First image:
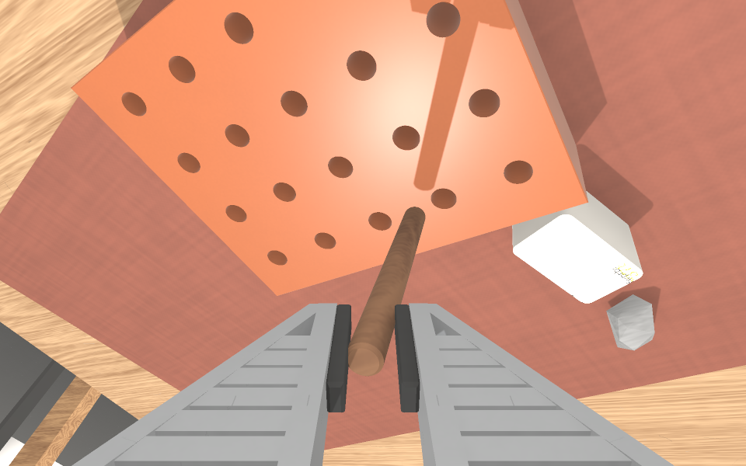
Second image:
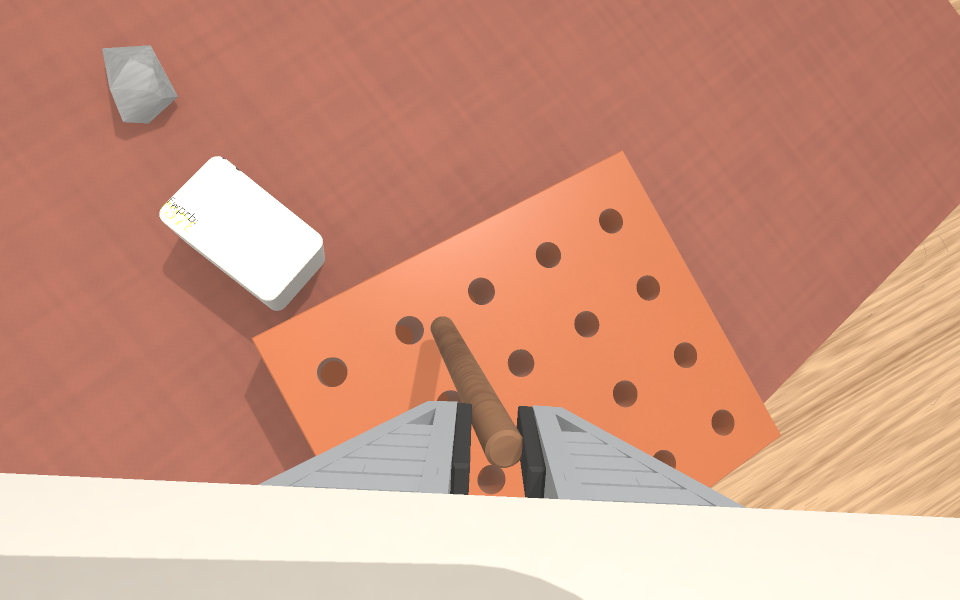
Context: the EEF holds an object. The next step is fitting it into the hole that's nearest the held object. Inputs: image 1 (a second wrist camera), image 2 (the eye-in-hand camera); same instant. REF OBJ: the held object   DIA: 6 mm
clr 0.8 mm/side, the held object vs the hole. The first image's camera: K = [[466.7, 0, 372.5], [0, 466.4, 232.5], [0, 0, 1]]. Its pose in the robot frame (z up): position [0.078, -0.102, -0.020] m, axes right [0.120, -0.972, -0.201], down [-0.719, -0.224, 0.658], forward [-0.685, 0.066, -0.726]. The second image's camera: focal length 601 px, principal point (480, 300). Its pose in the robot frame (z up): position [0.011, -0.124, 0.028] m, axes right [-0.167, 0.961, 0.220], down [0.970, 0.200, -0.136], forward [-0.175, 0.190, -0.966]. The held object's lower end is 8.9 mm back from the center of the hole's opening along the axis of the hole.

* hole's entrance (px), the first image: (443, 198)
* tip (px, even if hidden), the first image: (415, 216)
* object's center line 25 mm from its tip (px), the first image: (402, 250)
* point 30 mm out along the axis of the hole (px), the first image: (432, 272)
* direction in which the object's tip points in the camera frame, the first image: [0.20, -0.35, 0.91]
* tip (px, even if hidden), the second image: (442, 327)
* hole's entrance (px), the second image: (409, 330)
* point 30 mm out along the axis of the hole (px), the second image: (424, 318)
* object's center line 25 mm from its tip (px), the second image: (458, 358)
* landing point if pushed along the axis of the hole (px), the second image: (436, 330)
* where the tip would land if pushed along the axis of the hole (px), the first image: (419, 197)

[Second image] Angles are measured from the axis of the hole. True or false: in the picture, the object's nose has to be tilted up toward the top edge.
False

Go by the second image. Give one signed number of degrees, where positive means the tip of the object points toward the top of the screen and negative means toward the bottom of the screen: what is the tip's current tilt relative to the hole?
21

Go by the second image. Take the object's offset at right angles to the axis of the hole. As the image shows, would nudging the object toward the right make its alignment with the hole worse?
Yes

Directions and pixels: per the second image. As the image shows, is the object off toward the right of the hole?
Yes

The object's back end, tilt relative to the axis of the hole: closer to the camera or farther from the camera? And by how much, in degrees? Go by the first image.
20° closer

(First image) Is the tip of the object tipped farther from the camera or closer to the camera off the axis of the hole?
farther
